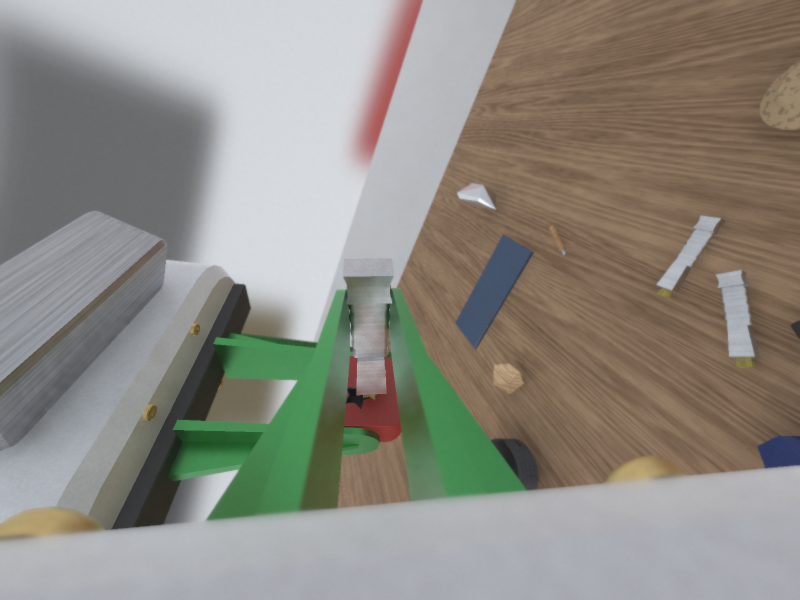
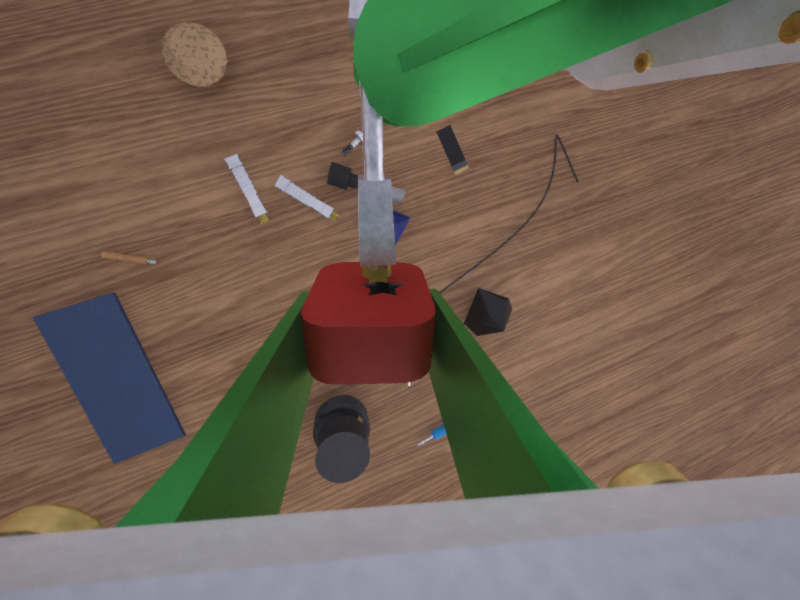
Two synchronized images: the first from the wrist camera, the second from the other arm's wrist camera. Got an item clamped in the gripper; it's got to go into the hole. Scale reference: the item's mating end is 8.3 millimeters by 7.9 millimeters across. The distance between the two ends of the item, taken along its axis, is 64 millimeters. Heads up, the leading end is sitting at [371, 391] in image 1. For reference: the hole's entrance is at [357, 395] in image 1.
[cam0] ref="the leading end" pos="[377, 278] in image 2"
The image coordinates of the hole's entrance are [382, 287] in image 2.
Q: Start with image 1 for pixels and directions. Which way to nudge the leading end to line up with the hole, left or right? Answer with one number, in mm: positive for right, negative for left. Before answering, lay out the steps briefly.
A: Leading end at [371, 391], hole at [357, 395]
Gap along the axis ≈ 0.3 mm
Pushed straight in, it lands at [371, 392]
Its miss has a component of 13.9 px right
Scale that way ≈ 2.46 px/mm
Offset = 13.9 / 2.46 = 5.7 mm
Final answer: -5.7
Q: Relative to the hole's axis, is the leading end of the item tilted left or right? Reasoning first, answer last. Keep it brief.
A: Leading end at [371, 391]
50 mm back along its center line: [369, 305]
If it were straight, that would be at [376, 308]
The difference has a component of 6.7 px left
At about 3.38 px/mm, that's 6.7 / 3.38 = 2.0 mm
Its tail end leans asin(2.0 / 50) = 2° that way, so its leading end points right
Final answer: Right
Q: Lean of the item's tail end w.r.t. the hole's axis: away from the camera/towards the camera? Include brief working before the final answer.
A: If it were straight, the item would be seen about 28° from end-on
It's seen about 30° from end-on
Its tail end leans 30 - 28 = 2° away from the camera, so its leading end points towards the camera
Final answer: Away
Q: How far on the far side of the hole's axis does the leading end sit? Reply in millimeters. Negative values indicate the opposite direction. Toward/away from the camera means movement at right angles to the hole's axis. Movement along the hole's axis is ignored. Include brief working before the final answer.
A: Image 1: leading end at [371, 391], hole at [357, 395]
Image 2: leading end at [377, 278], hole at [382, 287]
Let g be the gap along the axis, d the offset away from image 1's camera, and s the offset to the right in image 1
s ≈ 5.7 mm
In image 1 it looks 1.0 mm out along the axis: 0.46 g + 0.89 d - 0.04 s = 1.0
In image 2 it looks 2.6 mm out along the axis: 0.91 g - 0.02 d + 0.41 s = 2.6
Solving: g = 0.3 mm, d = 1.2 mm
Final answer: +1.2
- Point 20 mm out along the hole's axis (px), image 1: [357, 368]
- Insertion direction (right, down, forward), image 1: [-0.09, 0.70, 0.70]
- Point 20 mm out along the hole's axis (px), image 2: [382, 211]
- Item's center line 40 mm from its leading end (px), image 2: [371, 114]
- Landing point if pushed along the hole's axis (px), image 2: [377, 279]
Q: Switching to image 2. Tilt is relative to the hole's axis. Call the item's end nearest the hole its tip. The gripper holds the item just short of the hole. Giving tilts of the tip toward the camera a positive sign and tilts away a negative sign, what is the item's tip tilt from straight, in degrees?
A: -2°
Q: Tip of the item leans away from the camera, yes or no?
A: Yes
